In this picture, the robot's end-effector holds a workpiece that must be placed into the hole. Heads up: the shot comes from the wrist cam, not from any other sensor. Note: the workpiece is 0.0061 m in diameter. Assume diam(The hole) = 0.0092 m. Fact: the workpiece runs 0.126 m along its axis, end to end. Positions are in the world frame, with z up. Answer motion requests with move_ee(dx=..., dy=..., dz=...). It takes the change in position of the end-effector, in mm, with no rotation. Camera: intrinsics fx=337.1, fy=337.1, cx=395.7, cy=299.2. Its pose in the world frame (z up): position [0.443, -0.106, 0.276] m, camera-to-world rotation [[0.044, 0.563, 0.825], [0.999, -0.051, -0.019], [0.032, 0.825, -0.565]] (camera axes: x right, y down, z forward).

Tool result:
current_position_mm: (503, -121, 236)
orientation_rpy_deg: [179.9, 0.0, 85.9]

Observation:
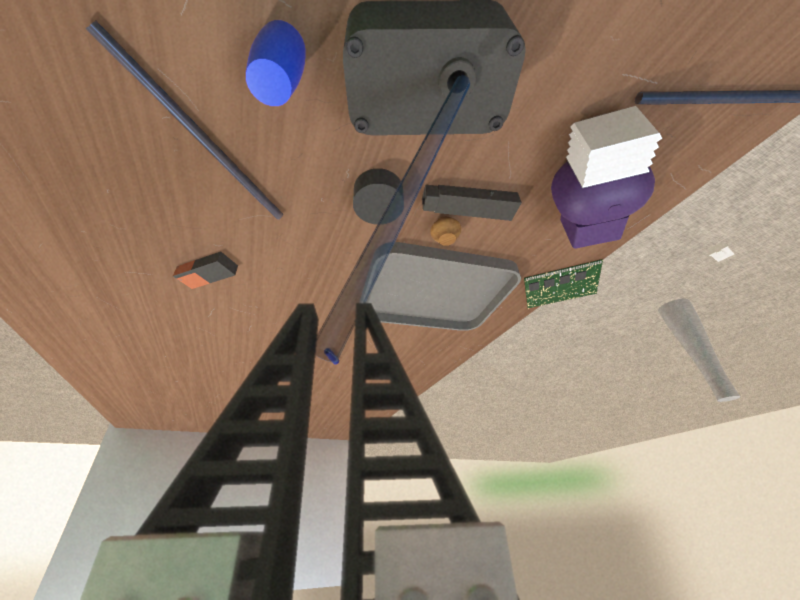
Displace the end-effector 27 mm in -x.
move_ee(dx=-27, dy=0, dz=0)
